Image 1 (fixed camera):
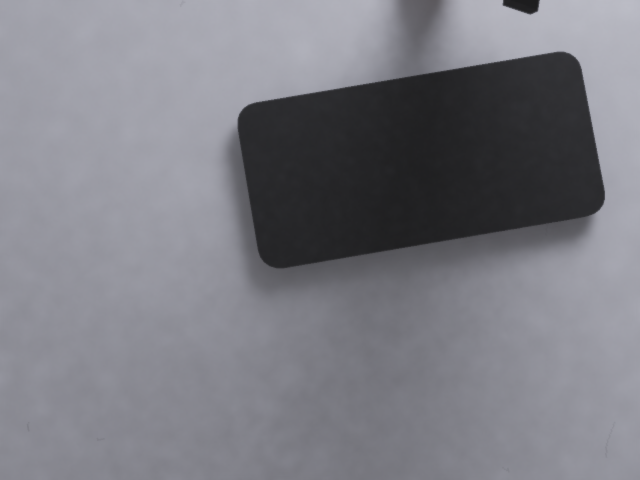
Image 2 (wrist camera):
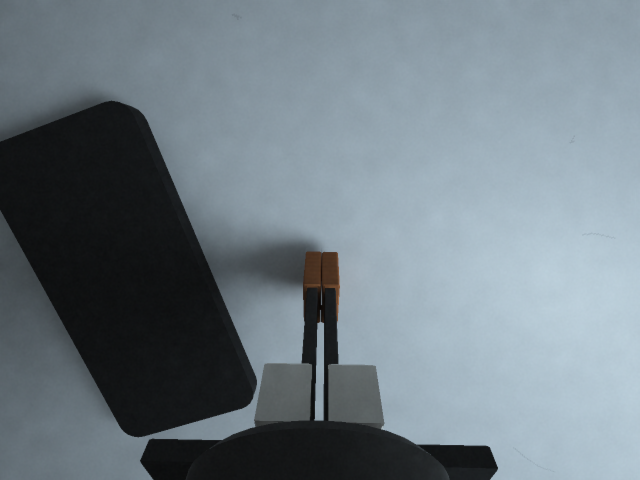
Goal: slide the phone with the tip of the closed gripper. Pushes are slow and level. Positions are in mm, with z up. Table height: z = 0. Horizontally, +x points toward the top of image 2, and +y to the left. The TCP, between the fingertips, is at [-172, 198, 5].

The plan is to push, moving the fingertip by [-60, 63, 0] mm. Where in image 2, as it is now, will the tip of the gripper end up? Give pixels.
[205, 375]

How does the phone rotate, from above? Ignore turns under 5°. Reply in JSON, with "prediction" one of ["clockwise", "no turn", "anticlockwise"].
{"prediction": "clockwise"}
